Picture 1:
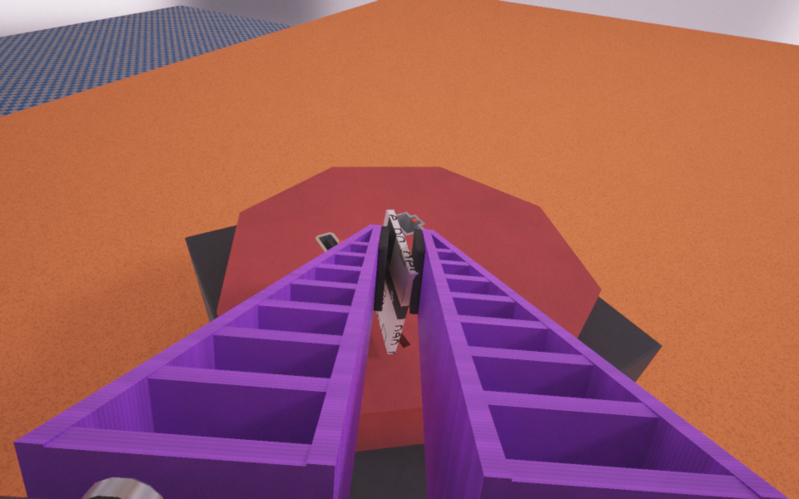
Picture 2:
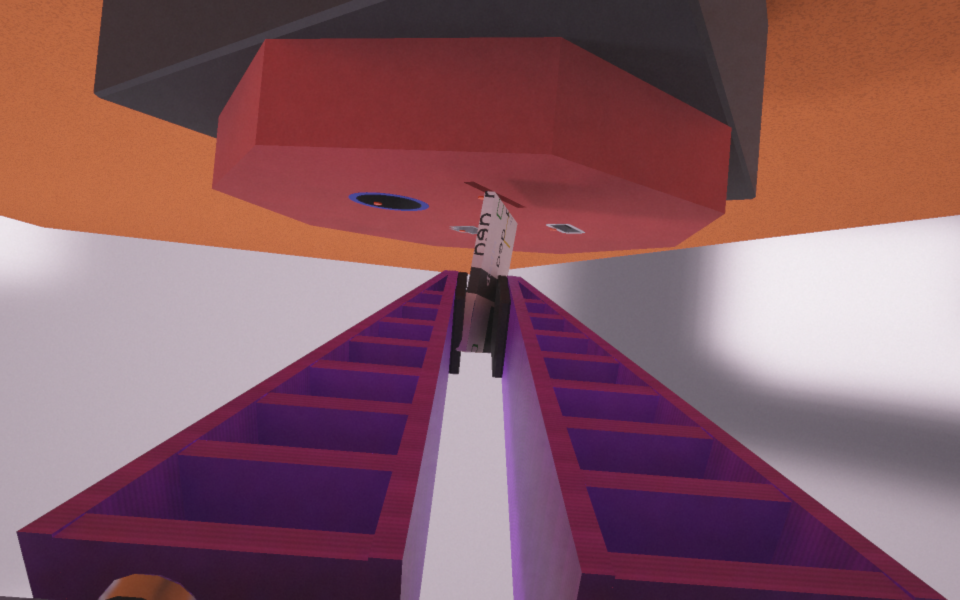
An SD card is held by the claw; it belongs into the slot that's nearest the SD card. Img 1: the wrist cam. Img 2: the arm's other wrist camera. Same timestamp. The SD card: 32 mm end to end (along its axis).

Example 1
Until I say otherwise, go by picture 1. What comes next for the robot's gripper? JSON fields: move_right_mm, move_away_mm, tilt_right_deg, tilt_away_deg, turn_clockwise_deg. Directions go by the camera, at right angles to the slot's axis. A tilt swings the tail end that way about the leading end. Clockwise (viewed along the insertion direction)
{"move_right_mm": 1.2, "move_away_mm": 4.1, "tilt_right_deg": -6, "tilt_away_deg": 2, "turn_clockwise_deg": -17}

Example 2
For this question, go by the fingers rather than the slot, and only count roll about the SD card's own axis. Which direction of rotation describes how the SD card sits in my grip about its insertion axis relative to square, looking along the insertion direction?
Counterclockwise
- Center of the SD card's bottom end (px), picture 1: (381, 320)
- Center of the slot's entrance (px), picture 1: (386, 318)
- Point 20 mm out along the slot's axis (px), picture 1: (390, 270)
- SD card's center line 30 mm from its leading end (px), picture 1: (399, 244)
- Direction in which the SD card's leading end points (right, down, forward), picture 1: [-0.18, 0.74, 0.65]
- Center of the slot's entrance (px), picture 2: (497, 196)
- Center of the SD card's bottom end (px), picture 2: (503, 208)
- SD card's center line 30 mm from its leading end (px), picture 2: (478, 343)
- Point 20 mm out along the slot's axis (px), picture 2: (490, 283)
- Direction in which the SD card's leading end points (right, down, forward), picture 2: [0.18, -0.98, 0.07]
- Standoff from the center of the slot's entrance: 3.5 mm
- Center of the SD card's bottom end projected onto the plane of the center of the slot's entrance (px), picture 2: (504, 192)
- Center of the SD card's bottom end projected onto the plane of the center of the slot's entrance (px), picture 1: (381, 328)

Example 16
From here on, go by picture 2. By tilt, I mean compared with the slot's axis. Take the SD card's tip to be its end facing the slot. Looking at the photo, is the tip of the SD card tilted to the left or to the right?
To the right.

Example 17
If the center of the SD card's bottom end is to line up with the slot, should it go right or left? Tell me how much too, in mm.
Left, 1.4 mm

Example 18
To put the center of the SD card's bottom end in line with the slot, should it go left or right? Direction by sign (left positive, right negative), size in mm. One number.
1.4
